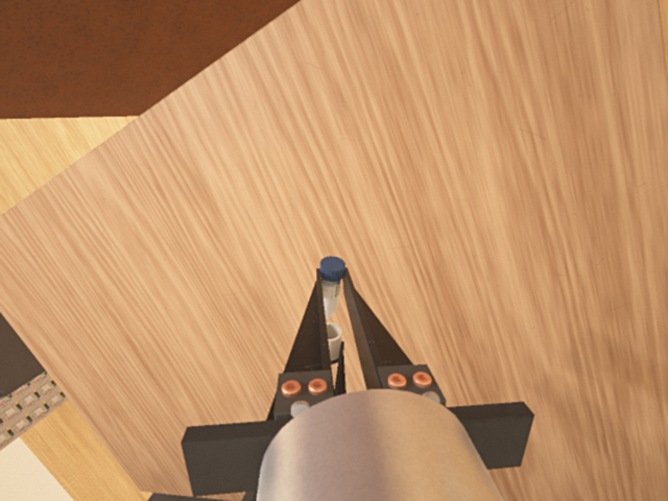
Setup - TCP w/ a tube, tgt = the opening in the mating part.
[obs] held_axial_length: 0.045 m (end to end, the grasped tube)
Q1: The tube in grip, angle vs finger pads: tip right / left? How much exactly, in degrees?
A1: 5° left
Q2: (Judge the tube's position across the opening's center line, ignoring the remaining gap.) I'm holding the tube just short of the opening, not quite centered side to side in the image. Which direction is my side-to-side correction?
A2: Rightward.
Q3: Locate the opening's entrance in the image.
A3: [330, 331]
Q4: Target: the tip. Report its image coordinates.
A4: [326, 317]
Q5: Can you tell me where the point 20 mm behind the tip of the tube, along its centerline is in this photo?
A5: [329, 295]
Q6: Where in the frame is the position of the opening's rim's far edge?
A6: [330, 324]
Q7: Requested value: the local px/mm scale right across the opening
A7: 1.5
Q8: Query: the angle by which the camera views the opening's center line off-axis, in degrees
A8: 41
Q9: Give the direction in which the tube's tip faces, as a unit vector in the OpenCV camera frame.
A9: [-0.10, 0.82, 0.57]
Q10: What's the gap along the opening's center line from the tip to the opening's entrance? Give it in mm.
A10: 12 mm
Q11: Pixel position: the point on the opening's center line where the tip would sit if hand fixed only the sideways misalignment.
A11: [330, 319]
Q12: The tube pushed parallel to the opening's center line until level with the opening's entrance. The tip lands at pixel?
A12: [326, 329]
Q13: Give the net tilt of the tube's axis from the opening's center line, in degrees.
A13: 5
